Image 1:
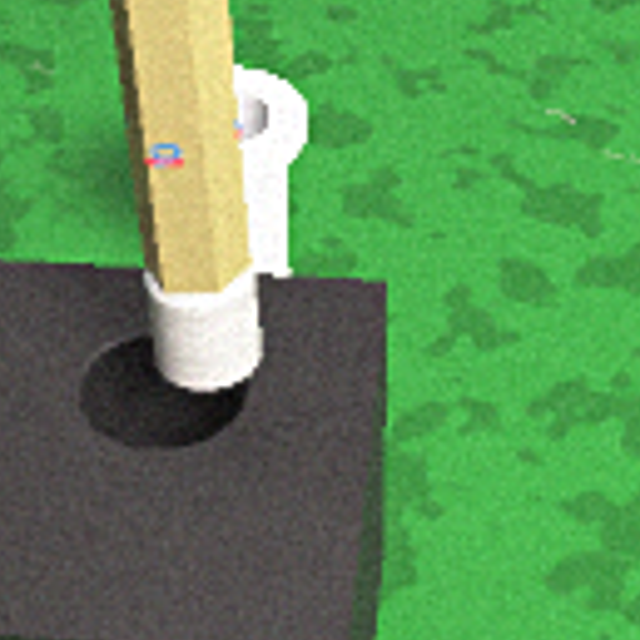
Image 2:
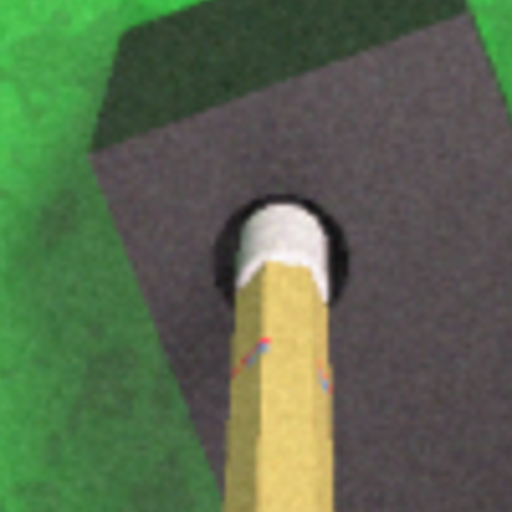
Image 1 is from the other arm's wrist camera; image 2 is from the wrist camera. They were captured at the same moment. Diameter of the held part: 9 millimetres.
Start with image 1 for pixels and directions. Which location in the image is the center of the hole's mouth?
(162, 387)
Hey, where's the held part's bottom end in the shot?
(209, 361)
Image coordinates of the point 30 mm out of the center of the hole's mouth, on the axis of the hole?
(141, 115)
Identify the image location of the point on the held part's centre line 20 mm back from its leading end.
(188, 175)
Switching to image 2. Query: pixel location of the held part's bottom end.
(282, 241)
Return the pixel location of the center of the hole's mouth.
(281, 262)
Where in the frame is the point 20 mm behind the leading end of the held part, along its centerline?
(281, 355)
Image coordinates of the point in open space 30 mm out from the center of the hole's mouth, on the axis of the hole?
(281, 427)
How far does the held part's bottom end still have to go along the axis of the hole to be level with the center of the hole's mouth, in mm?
5.3 mm
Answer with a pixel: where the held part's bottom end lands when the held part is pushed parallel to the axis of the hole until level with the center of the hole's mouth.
(282, 217)
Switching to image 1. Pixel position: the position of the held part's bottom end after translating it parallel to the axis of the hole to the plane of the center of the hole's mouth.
(211, 405)
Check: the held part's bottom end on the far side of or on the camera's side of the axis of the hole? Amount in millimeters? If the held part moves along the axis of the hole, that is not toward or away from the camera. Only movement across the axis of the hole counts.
camera's side, 2.7 mm
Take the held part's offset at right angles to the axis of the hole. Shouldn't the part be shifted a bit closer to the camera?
No
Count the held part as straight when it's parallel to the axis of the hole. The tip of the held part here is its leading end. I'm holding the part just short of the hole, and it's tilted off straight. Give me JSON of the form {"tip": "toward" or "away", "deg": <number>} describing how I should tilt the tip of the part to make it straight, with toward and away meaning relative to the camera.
{"tip": "away", "deg": 2}
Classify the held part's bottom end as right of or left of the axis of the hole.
right
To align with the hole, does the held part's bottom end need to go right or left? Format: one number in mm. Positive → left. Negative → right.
4.2
